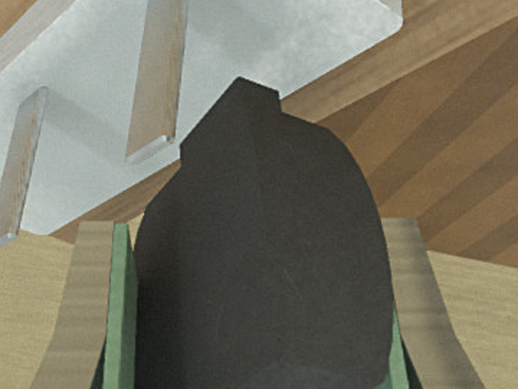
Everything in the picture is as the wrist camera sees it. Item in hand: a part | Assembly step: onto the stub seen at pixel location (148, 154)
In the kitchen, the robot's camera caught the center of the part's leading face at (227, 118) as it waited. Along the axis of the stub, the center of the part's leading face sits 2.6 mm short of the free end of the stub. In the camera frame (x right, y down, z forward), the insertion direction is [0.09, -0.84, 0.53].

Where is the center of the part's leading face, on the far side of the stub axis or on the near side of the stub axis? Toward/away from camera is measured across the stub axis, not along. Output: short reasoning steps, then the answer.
Leading end at (227, 118), stub at (148, 154)
Gap along the axis ≈ 2.6 mm
Pushed straight on, it lands at (228, 105)
Its miss has a component of 56.0 px to the near side
Scale that way ≈ 2.91 px/mm
Offset = 56.0 / 2.91 = 19.2 mm
Answer: near side
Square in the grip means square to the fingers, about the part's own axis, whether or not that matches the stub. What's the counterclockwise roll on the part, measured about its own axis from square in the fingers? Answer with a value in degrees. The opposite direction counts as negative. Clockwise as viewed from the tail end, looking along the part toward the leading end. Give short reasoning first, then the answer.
Across its leading end, its midline runs from (206, 111) to (247, 125)
Square in the fingers, that would run from (203, 119) to (251, 117)
So it's rolled about 31° clockwise
Answer: -31
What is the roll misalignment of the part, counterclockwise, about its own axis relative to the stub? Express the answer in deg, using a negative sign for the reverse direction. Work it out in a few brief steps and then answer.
Across its leading end, its midline runs from (206, 111) to (247, 125)
Matched to the stub, that would run from (208, 109) to (245, 127)
So it's rolled about 9° counterclockwise
Answer: 9
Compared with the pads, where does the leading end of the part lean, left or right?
left
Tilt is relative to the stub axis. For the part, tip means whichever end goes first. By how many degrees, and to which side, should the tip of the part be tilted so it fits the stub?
7° to the right
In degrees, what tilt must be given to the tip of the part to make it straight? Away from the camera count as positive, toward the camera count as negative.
-9°
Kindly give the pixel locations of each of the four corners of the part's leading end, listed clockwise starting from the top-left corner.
(237, 74), (280, 90), (218, 157), (177, 144)
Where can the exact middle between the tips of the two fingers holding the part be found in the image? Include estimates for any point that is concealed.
(244, 254)
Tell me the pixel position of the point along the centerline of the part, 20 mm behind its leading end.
(238, 215)
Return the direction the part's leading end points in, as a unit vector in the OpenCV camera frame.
[-0.05, -0.76, 0.65]
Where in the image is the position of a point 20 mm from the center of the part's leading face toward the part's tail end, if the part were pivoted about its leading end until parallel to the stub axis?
(220, 225)
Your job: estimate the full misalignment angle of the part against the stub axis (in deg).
11 degrees
